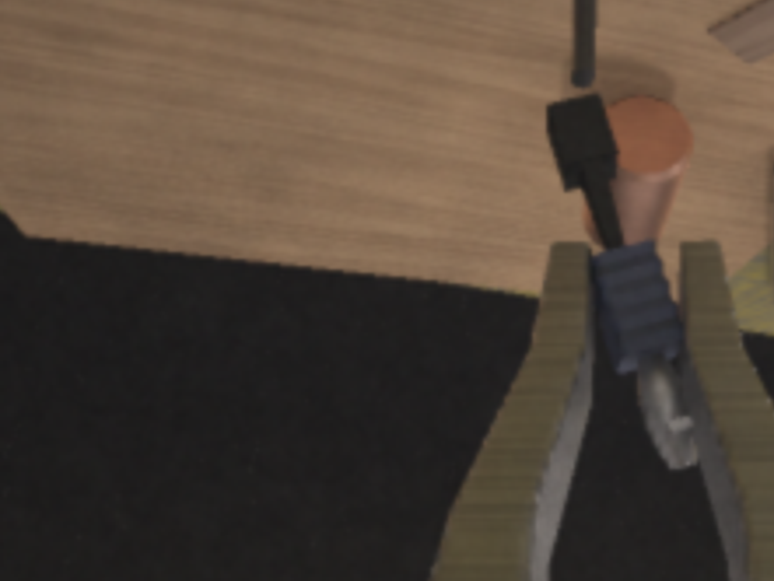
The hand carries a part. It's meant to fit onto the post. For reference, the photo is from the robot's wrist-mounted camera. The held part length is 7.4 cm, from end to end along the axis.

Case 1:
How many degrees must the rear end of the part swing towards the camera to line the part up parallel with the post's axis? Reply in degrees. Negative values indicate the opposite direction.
5

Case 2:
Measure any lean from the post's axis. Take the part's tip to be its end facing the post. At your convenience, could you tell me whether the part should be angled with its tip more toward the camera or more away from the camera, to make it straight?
Away

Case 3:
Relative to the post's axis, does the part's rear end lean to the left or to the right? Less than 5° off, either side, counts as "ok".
right

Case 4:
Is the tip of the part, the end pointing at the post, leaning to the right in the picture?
No
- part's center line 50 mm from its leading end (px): [646, 344]
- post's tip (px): [583, 78]
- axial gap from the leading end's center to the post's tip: 7 mm

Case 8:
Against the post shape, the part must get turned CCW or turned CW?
CW

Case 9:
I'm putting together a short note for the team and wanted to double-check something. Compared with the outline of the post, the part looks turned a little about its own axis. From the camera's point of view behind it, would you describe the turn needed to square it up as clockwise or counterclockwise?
Clockwise

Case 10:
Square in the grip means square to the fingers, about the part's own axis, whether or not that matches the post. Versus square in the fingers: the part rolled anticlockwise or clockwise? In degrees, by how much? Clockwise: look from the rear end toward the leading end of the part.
clockwise, 5°
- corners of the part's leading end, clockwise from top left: [545, 103], [599, 90], [597, 124], [546, 136]
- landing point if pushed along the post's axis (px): [573, 84]
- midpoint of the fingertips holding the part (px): [635, 275]
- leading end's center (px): [572, 114]
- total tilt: 18°
